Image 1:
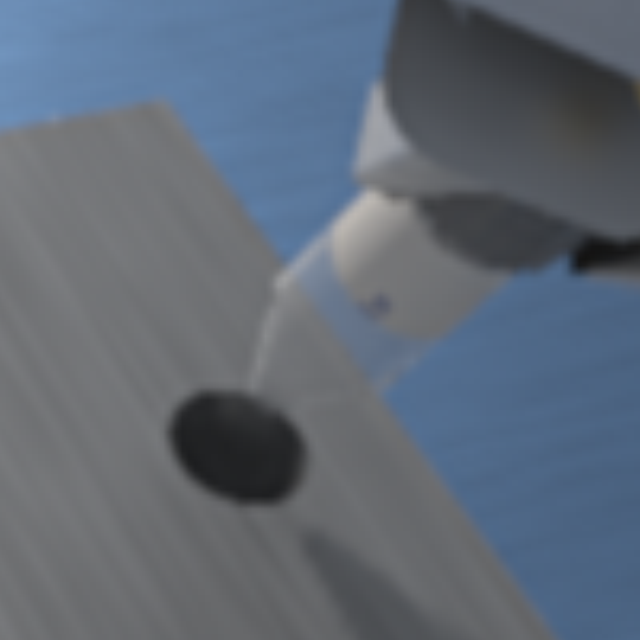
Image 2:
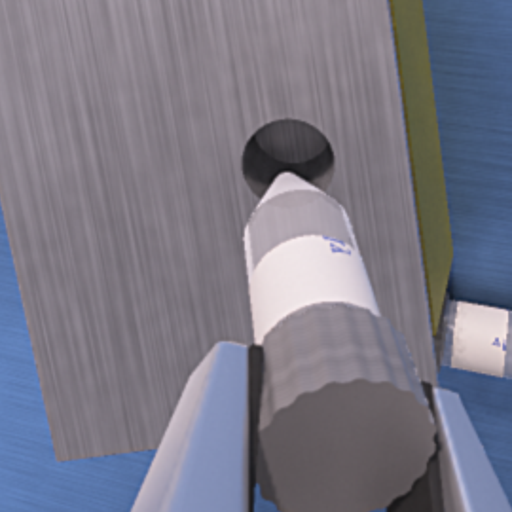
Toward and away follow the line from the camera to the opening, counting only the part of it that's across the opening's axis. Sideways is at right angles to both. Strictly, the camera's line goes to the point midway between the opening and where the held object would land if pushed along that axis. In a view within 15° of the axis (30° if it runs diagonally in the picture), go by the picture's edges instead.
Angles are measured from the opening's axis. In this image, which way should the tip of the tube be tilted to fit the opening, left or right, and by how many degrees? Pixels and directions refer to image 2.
Right, 11 degrees

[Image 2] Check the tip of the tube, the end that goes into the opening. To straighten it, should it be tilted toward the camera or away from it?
Away from it

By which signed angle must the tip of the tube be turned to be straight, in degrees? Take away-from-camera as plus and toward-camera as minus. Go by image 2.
+10°
